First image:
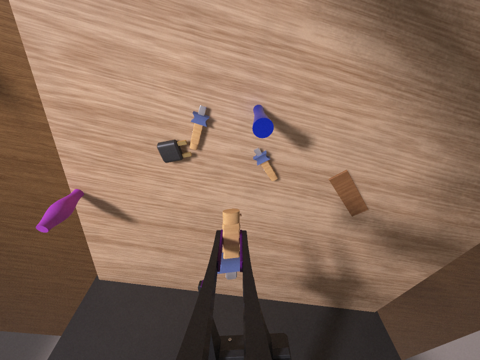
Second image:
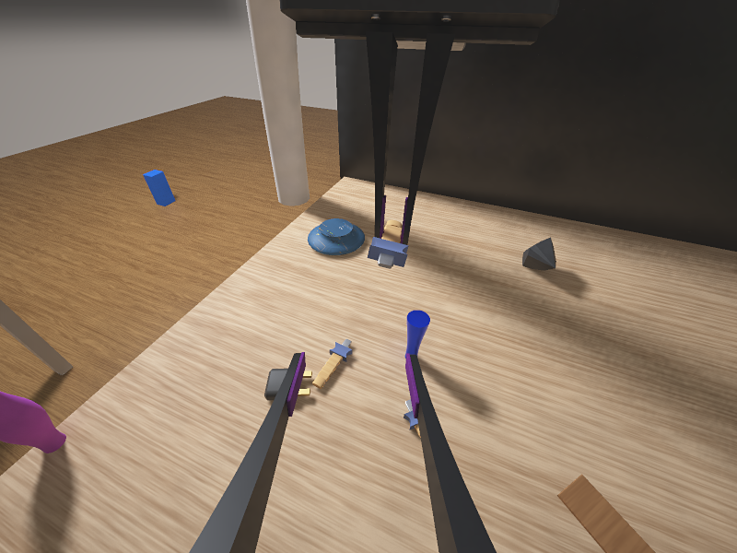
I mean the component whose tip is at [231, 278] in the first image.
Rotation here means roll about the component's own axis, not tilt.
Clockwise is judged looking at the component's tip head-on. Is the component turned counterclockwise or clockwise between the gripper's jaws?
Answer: Clockwise

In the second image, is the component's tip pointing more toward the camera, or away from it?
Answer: Toward

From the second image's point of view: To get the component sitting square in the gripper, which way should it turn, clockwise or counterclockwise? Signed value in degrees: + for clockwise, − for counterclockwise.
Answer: -9

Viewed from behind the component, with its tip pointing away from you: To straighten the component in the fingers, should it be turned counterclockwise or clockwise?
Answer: Clockwise
